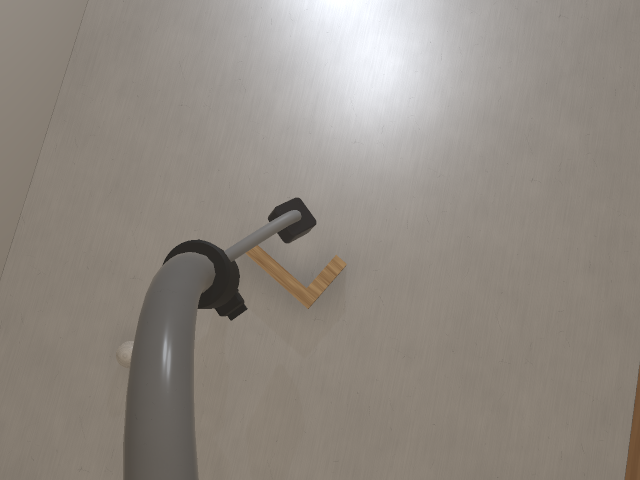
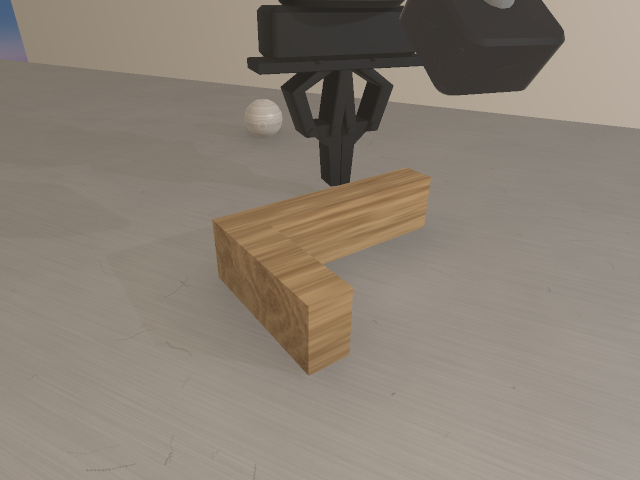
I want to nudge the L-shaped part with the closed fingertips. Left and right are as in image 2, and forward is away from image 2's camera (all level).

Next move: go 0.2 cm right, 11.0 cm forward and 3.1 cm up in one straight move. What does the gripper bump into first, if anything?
Nothing
